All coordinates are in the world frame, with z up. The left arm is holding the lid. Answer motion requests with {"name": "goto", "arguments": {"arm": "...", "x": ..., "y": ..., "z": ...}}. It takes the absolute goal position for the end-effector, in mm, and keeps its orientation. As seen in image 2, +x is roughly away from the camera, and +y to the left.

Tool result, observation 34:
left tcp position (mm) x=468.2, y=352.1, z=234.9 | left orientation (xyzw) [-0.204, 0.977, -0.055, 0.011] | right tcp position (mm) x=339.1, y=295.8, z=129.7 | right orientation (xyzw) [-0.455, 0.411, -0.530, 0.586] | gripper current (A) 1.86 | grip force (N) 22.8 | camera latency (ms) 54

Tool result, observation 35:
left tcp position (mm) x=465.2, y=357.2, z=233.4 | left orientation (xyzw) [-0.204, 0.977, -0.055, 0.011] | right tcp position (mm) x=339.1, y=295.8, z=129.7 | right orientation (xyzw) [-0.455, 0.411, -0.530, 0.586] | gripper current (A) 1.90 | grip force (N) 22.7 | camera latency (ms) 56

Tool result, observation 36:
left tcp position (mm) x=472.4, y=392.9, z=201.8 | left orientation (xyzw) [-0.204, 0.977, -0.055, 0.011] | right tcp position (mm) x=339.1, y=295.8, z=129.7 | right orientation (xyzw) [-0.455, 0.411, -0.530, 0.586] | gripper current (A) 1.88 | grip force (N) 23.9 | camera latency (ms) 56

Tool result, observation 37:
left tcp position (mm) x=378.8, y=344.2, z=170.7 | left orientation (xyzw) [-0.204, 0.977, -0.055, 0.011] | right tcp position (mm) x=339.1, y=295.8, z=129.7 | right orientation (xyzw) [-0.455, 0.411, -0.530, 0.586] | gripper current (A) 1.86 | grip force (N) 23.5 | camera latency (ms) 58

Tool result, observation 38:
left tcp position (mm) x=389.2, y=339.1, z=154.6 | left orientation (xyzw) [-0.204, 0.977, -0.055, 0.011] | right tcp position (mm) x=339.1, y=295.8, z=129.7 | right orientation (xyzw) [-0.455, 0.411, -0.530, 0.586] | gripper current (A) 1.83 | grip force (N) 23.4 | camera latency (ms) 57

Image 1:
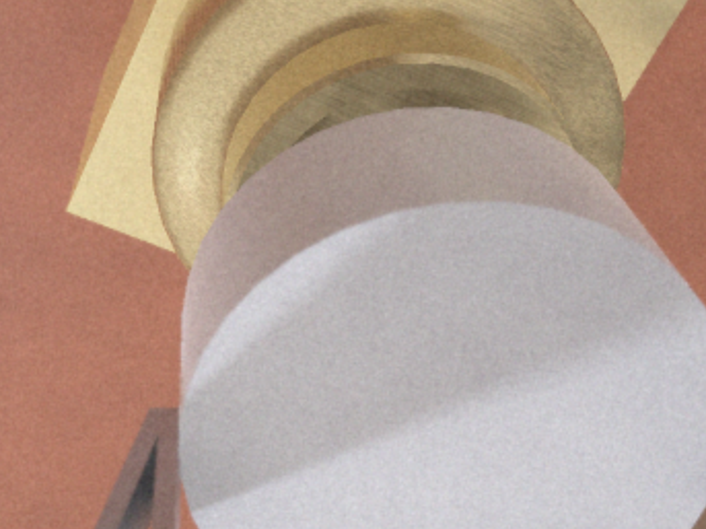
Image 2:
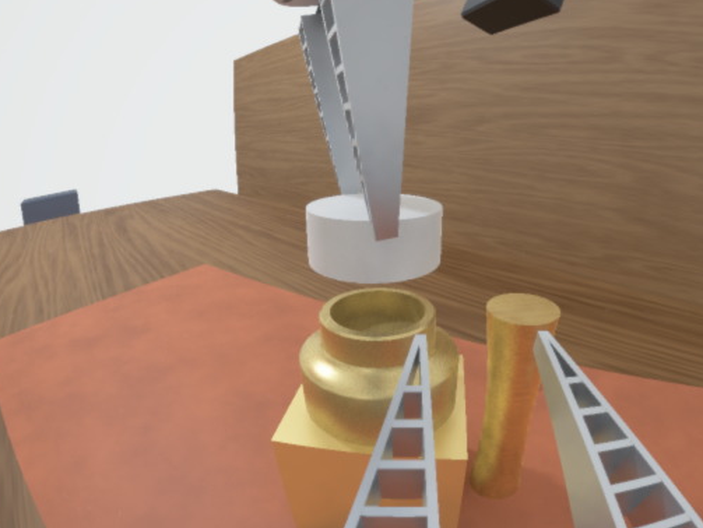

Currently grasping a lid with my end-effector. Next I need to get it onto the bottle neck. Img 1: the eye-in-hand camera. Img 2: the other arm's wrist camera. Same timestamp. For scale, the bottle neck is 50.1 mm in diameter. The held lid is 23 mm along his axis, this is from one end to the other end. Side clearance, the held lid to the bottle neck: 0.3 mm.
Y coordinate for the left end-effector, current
339.1 mm

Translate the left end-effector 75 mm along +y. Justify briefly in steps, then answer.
Now at x=389.2, y=339.1, z=154.6
Move by x=0.0, y=75.0, z=0.0
x: 389.2 + 0.0 = 389.2
y: 339.1 + 75.0 = 414.1
z: 154.6 + 0.0 = 154.6
Answer: {"name": "goto", "arguments": {"arm": "left", "x": 389.2, "y": 414.1, "z": 154.6}}

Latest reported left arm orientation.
[-0.204, 0.977, -0.055, 0.011]
